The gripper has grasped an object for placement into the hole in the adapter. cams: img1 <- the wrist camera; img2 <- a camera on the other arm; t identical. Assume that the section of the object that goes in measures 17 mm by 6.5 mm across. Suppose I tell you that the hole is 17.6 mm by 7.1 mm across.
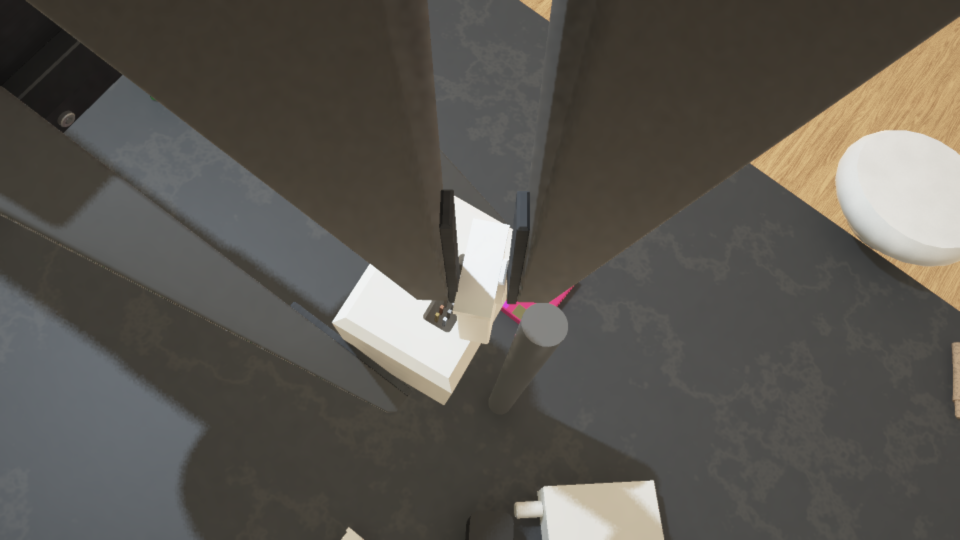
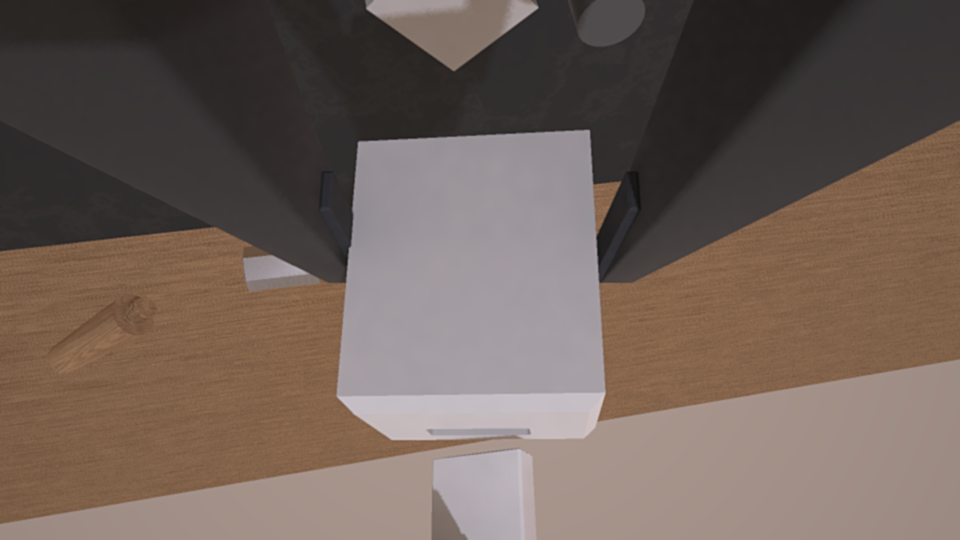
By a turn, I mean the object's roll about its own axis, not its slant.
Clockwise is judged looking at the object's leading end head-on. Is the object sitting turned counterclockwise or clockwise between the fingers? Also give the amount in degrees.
10 deg counterclockwise
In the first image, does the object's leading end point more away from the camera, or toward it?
away
